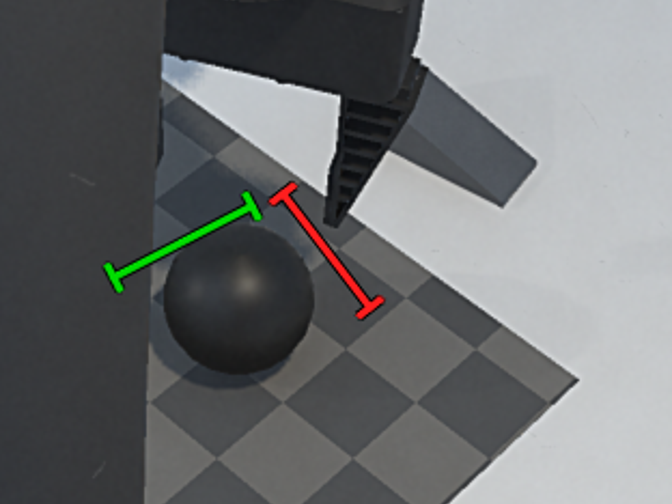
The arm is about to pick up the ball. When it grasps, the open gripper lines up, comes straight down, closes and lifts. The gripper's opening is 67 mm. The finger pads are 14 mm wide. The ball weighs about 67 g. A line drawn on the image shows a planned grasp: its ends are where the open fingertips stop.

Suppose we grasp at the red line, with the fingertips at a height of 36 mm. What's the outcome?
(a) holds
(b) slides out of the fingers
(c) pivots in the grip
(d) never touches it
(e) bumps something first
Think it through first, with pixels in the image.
Open fingertips: [282, 193] and [370, 307]
Way in: clear.
Between the pads: nothing. They close 4 mm to the side of it.
Answer: d
